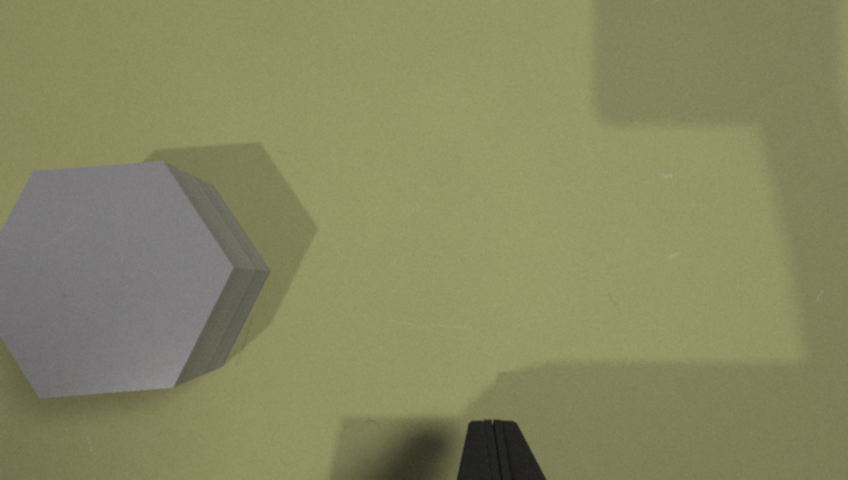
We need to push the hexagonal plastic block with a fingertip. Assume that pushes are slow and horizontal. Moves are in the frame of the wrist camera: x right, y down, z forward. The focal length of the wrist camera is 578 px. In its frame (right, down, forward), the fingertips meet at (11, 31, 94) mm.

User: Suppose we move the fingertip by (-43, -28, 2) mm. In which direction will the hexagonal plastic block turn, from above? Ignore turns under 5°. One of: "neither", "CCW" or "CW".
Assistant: CCW

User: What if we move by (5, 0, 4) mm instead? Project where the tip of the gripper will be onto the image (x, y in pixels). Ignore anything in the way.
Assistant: (516, 422)

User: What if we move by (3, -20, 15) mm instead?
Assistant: (499, 297)
